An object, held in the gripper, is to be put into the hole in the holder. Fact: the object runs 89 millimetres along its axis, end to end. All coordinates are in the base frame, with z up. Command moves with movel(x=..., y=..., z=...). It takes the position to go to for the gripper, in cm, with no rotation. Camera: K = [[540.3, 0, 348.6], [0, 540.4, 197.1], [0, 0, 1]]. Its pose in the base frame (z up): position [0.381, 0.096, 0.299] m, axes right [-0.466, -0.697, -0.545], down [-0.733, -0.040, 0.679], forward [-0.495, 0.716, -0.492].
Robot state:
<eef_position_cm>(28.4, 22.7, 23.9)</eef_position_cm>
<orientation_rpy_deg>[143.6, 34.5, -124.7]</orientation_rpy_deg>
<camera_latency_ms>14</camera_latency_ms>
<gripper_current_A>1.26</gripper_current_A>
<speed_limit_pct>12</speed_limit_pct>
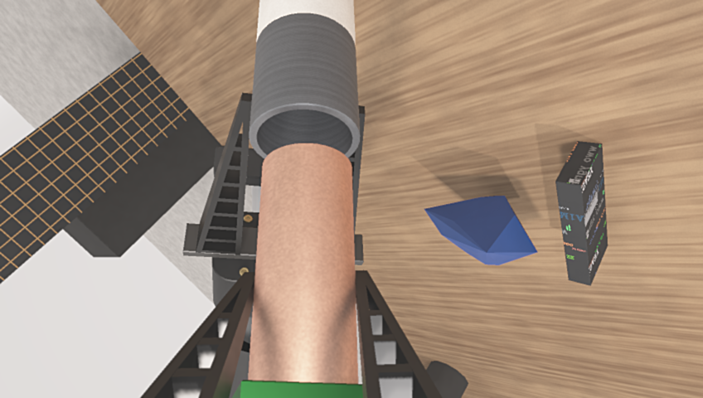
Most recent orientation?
[143.6, 34.5, -124.7]
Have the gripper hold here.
movel(x=28.4, y=22.7, z=23.9)
